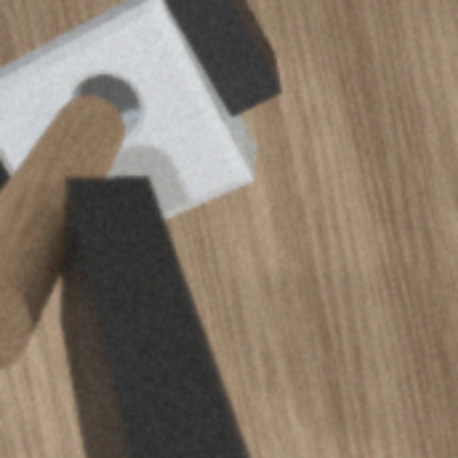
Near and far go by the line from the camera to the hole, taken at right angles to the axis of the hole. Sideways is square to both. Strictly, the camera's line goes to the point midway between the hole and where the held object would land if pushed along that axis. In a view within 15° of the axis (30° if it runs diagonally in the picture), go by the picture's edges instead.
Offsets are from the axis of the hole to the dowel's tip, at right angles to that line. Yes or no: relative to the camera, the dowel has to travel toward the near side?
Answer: No
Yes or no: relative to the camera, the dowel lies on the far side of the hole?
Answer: No
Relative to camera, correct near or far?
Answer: Far
